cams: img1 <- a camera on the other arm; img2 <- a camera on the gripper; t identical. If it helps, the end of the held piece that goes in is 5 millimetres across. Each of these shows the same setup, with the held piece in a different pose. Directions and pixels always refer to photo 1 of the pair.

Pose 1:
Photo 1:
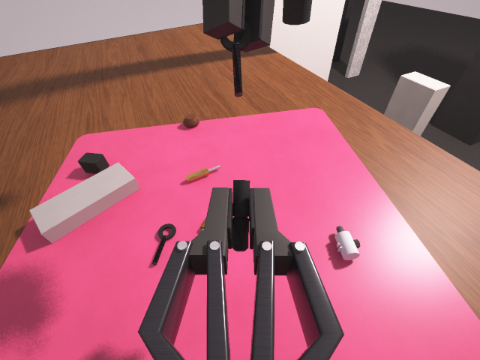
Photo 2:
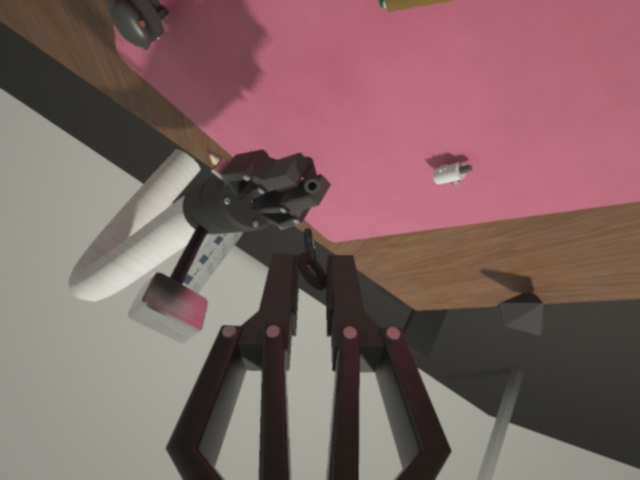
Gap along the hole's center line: 50.0 mm

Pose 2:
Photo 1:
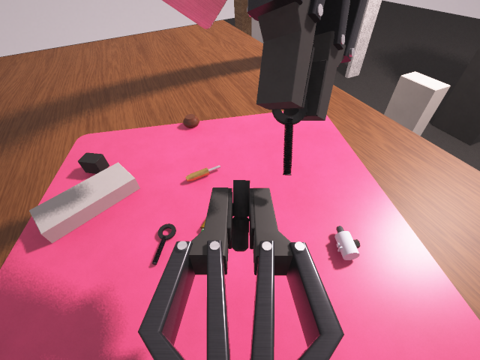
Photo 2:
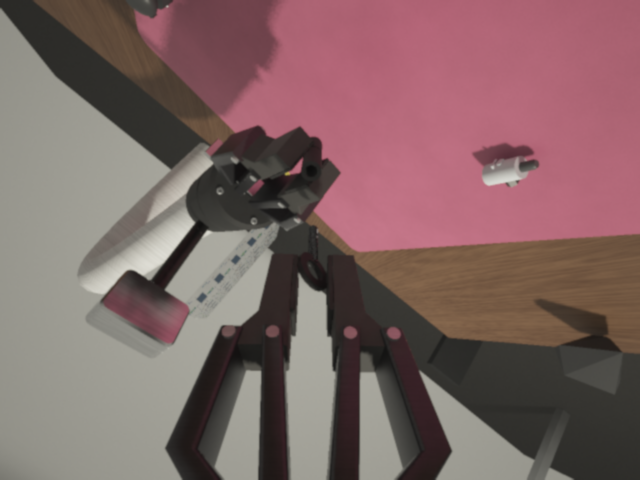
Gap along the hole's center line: 2.9 mm

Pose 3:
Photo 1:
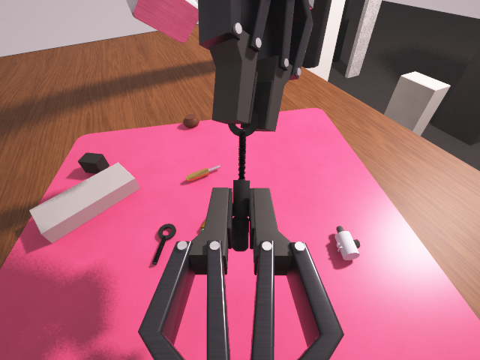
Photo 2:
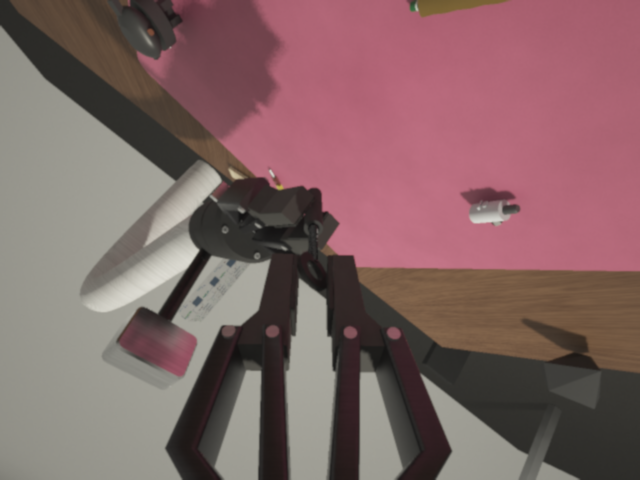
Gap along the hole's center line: 0.1 mm

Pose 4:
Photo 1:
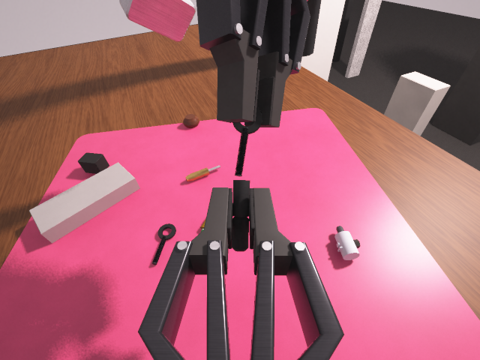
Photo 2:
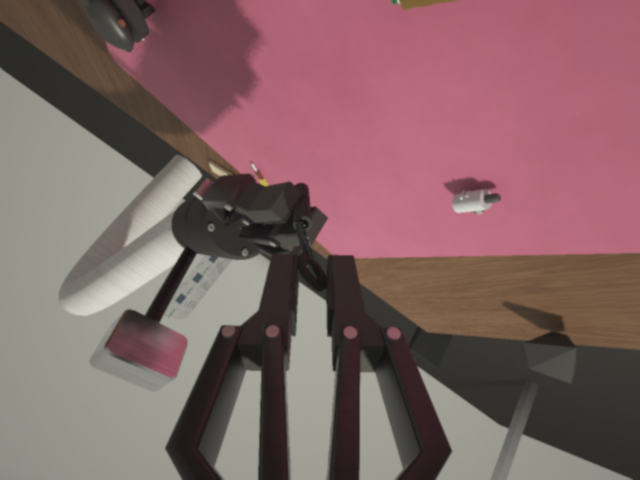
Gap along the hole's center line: 2.6 mm
